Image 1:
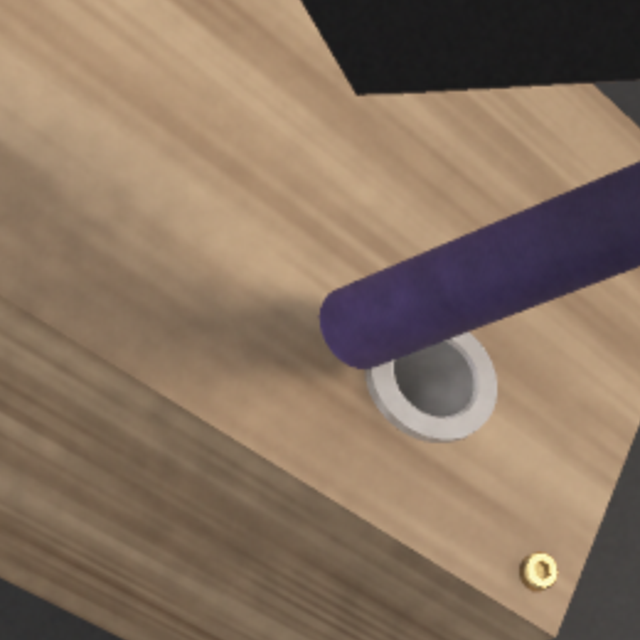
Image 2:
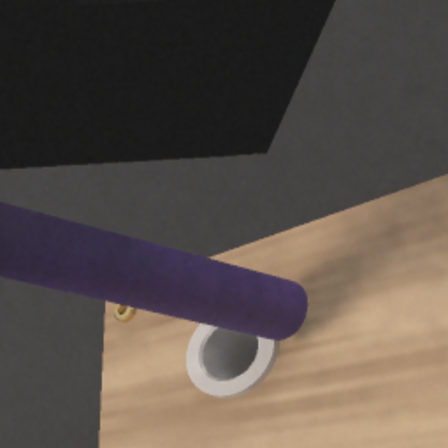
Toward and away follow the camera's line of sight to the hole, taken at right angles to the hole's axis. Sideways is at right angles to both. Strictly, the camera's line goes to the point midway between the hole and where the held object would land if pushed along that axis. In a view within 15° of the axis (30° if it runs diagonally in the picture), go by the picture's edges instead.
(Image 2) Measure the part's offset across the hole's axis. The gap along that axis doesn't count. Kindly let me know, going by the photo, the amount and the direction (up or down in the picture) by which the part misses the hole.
Up, 9 mm

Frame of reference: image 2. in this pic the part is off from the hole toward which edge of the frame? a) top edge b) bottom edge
a

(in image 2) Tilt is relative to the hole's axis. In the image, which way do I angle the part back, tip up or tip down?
Tip down

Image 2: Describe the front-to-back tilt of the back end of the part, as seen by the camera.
Leaning away from the camera

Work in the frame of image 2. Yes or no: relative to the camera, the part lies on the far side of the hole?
No
